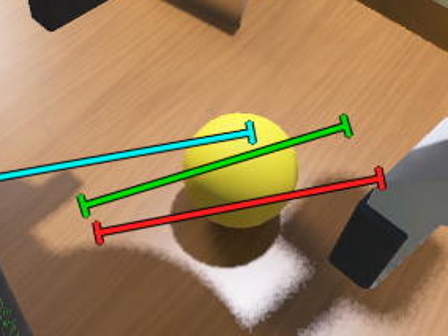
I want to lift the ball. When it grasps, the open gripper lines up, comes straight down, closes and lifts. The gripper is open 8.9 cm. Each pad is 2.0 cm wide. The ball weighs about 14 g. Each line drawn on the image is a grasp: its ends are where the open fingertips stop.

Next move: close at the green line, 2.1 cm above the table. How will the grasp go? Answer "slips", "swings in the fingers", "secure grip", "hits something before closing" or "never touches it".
secure grip
